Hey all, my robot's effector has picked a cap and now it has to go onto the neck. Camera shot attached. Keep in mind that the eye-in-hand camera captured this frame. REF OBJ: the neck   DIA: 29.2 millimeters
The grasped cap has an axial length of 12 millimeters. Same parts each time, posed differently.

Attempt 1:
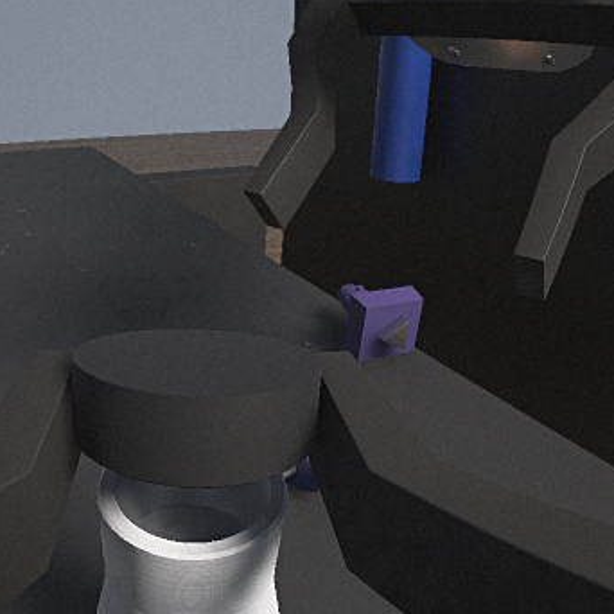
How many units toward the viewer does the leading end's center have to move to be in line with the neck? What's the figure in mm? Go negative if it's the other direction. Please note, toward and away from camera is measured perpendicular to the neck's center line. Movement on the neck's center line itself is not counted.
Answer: 0.1
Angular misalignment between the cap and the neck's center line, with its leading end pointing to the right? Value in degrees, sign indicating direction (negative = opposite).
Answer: 0
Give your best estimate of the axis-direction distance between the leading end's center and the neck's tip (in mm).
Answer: 10.7 mm

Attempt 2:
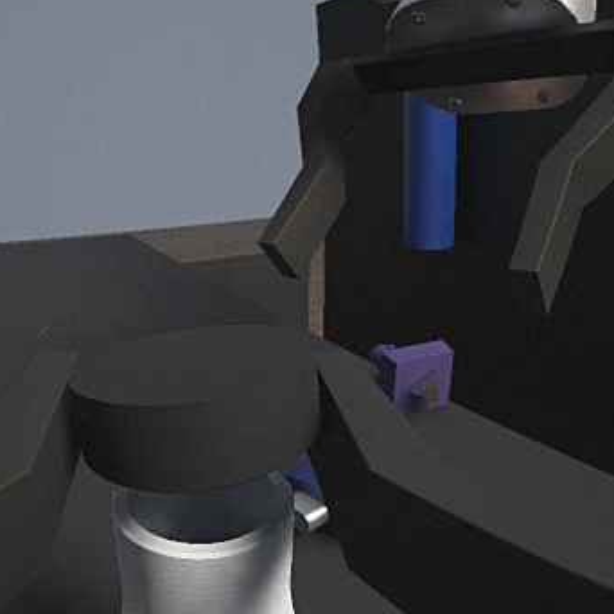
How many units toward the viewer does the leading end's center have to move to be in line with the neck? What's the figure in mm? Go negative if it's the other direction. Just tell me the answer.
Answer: -3.8
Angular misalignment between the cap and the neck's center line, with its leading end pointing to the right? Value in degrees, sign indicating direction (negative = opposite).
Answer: 6
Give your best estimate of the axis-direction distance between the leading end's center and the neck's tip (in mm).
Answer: 14.3 mm

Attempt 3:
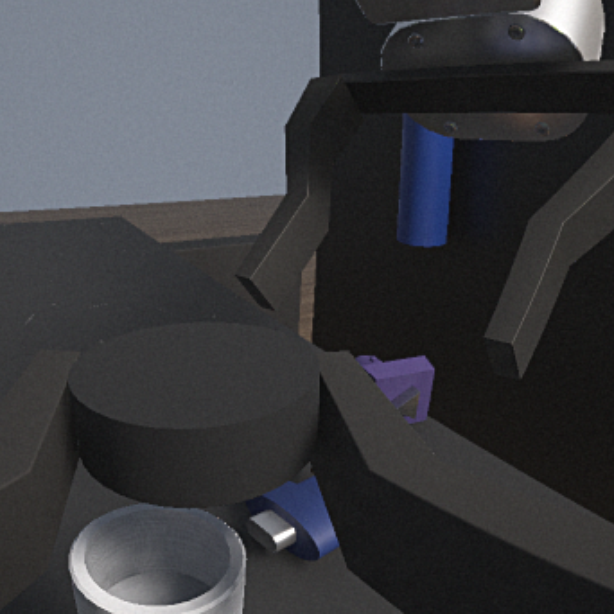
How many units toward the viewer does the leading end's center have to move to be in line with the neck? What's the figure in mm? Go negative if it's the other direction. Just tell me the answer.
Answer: -0.3
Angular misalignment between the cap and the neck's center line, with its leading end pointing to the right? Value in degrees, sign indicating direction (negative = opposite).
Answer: 3
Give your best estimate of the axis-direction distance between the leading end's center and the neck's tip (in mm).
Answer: 24.5 mm

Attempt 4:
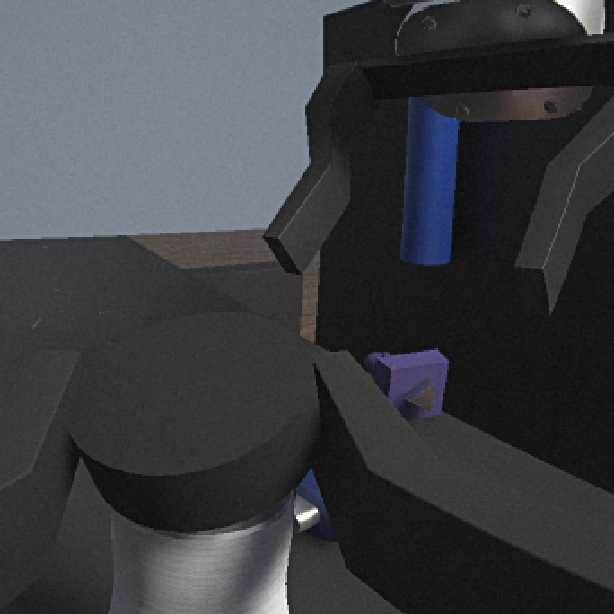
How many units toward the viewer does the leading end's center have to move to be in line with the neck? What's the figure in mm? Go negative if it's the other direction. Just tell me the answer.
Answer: -2.4
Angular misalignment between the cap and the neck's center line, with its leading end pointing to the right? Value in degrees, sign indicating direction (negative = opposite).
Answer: 13
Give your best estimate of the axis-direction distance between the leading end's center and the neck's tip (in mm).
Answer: 8.7 mm

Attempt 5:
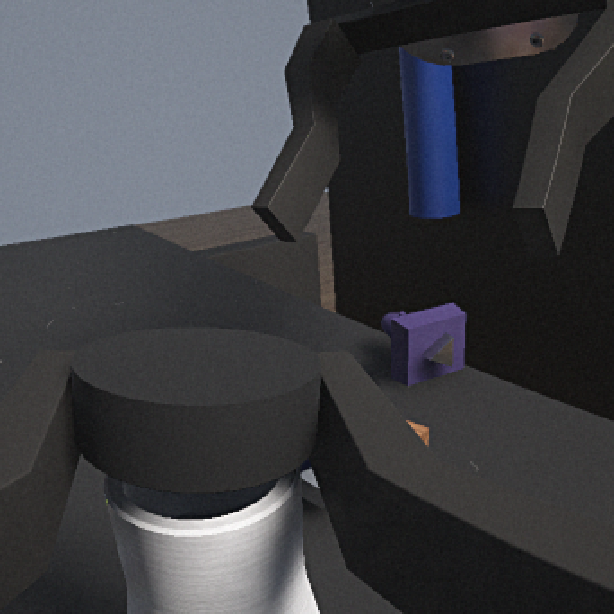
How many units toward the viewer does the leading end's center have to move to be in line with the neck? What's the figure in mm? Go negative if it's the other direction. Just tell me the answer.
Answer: -0.2
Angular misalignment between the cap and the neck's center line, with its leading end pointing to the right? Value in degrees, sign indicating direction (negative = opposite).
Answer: -7
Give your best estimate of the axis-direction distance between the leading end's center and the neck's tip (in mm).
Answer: 6.5 mm

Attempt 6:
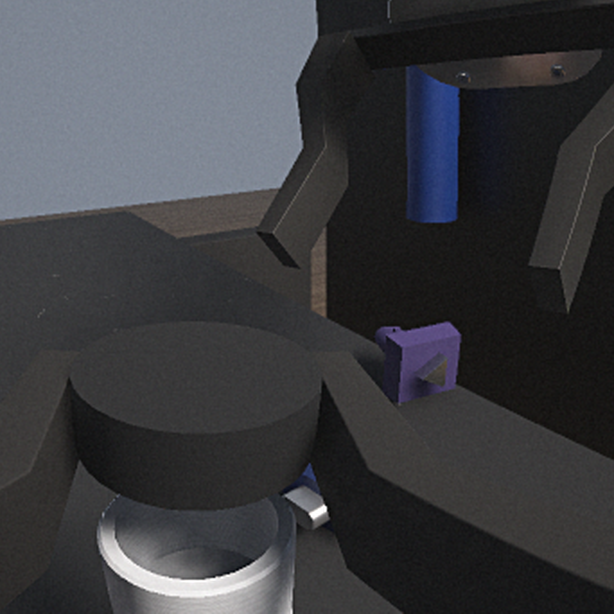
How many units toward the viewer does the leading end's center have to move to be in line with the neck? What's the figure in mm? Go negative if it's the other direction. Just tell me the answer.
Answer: 4.8
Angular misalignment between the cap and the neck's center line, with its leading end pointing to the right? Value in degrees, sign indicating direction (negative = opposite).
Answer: -4
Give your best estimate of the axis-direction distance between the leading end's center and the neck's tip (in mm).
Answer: 12.5 mm

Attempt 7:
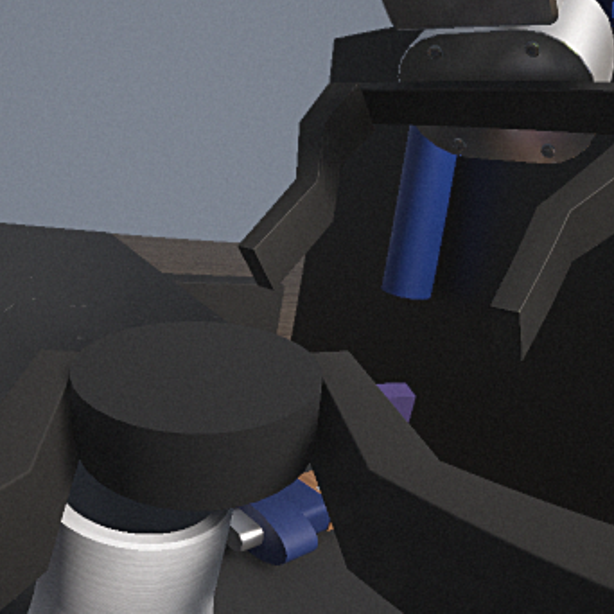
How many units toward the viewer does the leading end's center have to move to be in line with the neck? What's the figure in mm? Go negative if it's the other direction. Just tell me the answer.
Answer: 0.5
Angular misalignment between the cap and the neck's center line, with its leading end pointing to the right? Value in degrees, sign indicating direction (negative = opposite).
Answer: 7
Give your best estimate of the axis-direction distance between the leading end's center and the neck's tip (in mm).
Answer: 9.5 mm

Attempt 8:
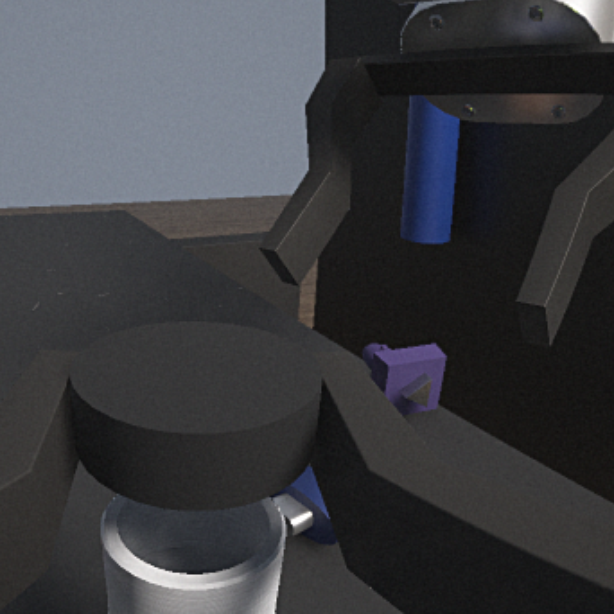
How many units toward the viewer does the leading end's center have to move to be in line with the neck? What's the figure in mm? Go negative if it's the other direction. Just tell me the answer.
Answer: 0.0
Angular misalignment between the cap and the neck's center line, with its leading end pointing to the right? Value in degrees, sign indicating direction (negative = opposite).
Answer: 0
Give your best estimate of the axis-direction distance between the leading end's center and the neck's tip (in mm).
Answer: 16.6 mm
